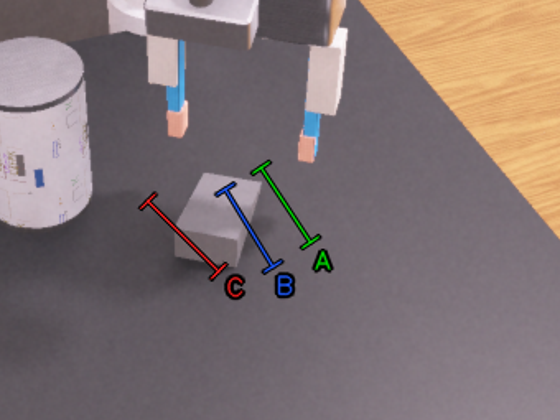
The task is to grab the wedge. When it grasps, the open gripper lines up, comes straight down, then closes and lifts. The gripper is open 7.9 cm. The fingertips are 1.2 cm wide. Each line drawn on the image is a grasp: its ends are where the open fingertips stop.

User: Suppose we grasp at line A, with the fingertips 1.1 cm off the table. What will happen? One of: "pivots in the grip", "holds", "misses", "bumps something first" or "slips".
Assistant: misses
